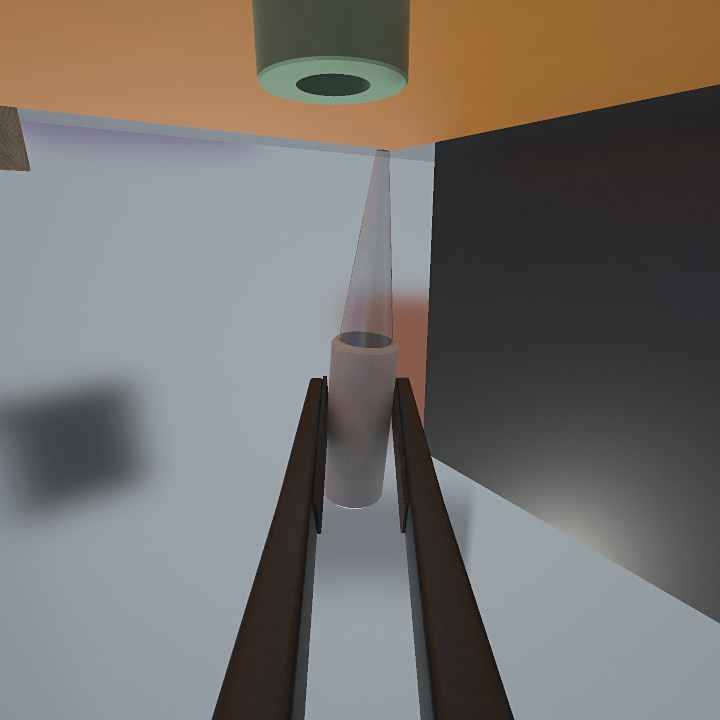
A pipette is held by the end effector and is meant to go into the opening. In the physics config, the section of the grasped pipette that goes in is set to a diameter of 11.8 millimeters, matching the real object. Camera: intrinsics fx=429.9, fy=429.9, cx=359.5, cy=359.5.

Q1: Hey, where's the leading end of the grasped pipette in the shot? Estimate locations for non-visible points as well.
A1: [382, 150]
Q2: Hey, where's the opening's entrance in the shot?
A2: [333, 85]
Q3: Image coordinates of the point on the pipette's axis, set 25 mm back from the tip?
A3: [370, 284]
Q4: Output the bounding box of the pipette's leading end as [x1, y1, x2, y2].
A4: [376, 149, 389, 151]
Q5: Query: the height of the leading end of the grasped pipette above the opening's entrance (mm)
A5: 10
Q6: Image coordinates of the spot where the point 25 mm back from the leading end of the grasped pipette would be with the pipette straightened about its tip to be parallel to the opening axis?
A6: [381, 285]
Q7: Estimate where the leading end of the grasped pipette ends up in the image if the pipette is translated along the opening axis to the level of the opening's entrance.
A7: [383, 85]
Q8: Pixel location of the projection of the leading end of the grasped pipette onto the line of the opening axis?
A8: [335, 150]
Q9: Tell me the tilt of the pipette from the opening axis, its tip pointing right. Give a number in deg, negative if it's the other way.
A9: +5
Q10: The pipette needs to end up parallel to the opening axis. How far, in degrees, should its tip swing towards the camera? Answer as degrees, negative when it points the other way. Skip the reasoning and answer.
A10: -2
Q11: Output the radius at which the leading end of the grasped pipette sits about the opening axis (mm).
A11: 9
